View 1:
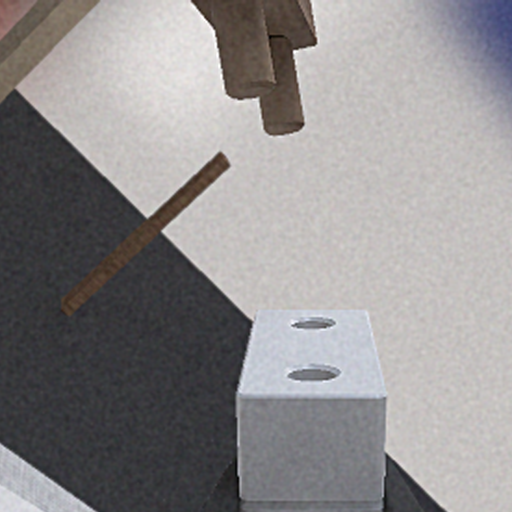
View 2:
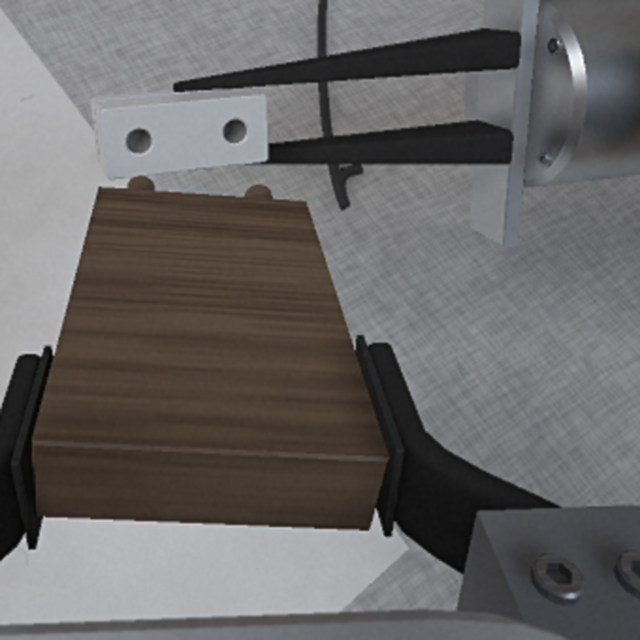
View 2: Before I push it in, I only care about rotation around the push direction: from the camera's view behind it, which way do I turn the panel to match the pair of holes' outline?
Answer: Counterclockwise
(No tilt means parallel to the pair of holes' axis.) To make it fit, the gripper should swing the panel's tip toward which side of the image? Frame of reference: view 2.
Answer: Left
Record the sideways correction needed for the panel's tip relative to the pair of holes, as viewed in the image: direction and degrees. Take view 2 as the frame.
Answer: Left, 14°
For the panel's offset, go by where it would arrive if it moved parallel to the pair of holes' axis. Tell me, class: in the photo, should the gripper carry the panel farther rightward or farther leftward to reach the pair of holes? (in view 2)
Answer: It should carry it farther rightward.
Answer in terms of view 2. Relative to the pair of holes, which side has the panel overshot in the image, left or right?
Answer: Left
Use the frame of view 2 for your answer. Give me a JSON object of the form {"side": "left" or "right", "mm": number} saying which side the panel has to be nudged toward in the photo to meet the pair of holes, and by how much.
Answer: {"side": "right", "mm": 5}
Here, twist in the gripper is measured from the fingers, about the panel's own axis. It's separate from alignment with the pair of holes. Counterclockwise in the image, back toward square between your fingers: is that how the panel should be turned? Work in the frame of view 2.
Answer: Yes
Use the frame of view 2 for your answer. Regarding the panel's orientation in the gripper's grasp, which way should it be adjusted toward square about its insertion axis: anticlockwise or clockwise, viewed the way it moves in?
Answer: Anticlockwise
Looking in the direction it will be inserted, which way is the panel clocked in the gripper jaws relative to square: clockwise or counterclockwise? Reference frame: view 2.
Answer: Clockwise
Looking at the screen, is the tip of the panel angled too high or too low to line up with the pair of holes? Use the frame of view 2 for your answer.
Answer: Too high
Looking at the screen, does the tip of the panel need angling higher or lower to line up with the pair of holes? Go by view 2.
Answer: Lower
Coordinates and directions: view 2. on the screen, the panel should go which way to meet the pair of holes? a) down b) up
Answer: b
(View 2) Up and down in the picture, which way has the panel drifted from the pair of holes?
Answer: Down
